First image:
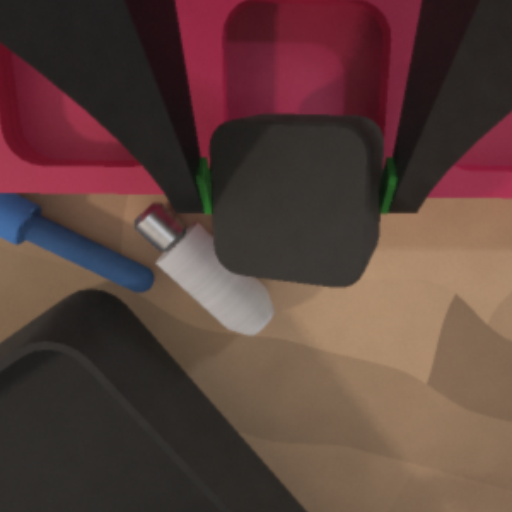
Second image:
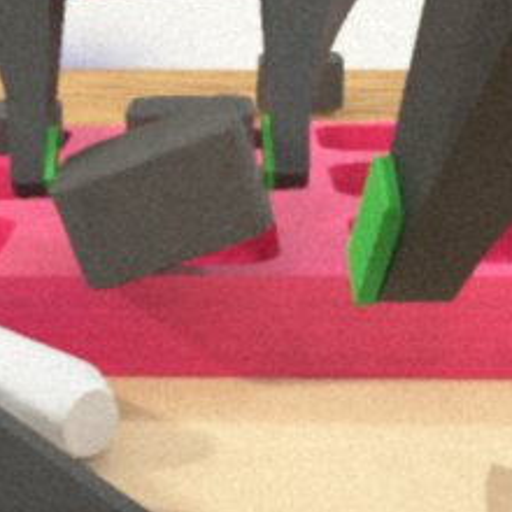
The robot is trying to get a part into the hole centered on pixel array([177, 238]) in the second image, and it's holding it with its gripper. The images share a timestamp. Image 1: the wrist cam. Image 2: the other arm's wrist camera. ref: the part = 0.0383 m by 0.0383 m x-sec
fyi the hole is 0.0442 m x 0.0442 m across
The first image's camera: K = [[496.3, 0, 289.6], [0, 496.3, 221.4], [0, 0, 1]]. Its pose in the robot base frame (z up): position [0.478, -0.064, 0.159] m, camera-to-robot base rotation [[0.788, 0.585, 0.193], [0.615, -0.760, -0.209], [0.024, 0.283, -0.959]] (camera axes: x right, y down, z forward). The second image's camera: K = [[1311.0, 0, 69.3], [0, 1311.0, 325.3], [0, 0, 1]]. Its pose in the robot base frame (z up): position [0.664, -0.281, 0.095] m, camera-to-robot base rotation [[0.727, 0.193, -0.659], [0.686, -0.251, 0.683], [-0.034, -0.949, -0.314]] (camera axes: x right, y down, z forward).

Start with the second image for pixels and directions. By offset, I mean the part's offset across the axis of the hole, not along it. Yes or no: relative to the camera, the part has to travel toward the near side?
No
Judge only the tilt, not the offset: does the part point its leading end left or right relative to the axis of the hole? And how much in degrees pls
20 degrees right
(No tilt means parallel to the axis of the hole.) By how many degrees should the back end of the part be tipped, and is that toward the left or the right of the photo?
20°, toward the right.
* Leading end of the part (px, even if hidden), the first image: (310, 186)
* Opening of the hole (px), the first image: (305, 87)
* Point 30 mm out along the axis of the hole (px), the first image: (313, 91)
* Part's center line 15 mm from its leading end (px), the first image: (293, 199)
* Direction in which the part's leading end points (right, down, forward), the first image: [0.31, -0.27, 0.91]
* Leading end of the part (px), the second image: (181, 239)
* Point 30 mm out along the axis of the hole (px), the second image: (176, 102)
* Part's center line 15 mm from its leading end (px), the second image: (155, 170)
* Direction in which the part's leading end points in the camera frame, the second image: [0.37, 0.89, 0.27]
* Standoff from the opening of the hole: 6.4 mm
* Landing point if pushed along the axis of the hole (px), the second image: (181, 269)
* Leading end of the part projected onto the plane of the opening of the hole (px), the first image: (309, 181)
